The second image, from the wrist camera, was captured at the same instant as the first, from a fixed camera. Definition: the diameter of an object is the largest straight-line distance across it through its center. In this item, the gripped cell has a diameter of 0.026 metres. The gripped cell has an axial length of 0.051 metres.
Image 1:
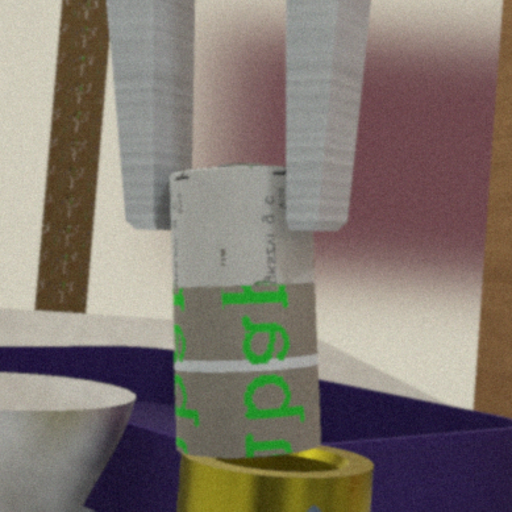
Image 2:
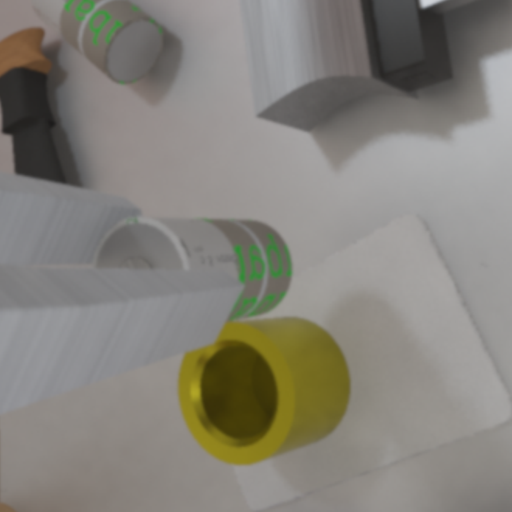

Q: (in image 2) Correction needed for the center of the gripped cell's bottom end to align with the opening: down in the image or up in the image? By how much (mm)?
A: Down, 33.7 mm

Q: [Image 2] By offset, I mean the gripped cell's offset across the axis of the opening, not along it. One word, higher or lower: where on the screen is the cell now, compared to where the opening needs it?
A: higher

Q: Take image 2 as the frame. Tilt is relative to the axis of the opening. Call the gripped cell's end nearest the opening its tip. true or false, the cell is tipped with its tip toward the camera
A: false

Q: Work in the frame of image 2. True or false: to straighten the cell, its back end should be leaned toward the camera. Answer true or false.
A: false

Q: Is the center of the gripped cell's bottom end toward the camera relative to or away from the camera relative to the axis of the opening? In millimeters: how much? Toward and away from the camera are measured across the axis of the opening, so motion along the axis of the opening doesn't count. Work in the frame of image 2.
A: Toward, 15.6 mm
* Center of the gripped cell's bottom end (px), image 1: (249,447)
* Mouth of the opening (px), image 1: (277,456)
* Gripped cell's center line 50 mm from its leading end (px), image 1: (240,172)
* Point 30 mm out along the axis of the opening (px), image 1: (289,315)
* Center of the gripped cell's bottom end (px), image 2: (248,268)
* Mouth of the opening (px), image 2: (232,393)
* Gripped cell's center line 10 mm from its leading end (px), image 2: (230,269)
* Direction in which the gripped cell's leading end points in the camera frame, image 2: [0.53, -0.04, 0.85]
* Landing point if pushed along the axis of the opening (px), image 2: (265,268)
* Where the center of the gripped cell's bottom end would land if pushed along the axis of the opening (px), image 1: (245,492)

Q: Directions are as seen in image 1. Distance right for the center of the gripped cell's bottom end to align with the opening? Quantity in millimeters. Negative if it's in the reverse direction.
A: 5.7

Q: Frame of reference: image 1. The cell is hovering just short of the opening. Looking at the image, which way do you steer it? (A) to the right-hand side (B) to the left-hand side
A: A

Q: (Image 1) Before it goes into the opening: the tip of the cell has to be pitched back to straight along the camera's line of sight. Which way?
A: Away from the lens

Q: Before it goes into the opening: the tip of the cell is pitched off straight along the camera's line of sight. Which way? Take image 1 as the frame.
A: Toward the lens
